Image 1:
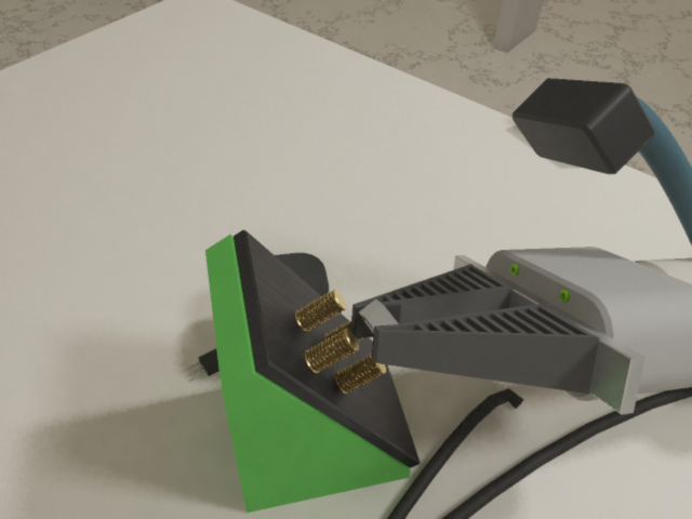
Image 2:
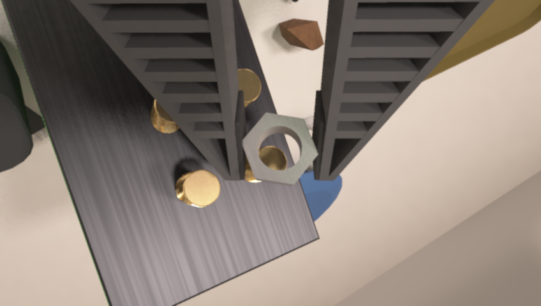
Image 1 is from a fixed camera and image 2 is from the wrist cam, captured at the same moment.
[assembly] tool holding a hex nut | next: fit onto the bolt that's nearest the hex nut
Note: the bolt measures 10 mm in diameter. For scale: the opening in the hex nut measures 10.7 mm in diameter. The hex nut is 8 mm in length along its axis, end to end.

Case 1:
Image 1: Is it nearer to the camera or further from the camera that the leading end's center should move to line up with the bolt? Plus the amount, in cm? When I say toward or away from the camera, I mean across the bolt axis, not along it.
nearer, 0.2 cm
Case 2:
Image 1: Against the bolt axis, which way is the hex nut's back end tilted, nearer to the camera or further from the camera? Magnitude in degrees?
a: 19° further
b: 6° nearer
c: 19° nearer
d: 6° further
a
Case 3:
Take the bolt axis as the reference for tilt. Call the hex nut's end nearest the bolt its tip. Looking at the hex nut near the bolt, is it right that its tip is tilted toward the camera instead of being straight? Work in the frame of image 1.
Yes
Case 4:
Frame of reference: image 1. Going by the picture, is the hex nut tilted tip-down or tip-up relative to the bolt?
tip-down
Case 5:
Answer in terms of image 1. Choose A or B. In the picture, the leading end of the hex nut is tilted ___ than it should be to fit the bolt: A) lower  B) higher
A
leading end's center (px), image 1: x=373, y=331
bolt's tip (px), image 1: x=352, y=339
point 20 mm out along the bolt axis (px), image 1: x=397, y=314
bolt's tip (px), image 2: x=271, y=163
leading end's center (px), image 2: x=279, y=153
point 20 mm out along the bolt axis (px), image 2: x=301, y=157
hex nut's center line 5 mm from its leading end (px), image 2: x=279, y=150
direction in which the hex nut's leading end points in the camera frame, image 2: [0.01, 0.15, 0.99]
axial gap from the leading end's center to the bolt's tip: 0.8 cm
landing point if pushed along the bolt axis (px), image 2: x=268, y=155
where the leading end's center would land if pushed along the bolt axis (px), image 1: x=355, y=341
